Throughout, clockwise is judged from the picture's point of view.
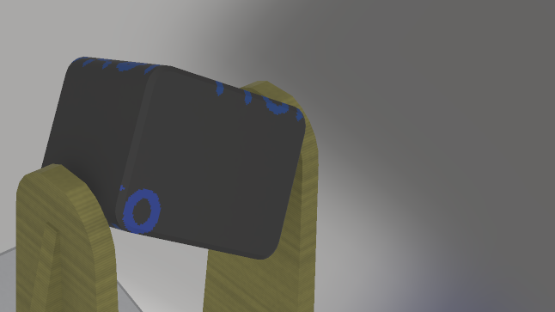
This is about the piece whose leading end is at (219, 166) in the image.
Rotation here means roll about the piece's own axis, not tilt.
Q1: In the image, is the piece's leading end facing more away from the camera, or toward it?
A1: toward
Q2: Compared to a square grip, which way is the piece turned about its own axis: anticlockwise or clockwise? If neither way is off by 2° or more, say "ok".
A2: clockwise
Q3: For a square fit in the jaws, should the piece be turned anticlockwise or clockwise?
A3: anticlockwise
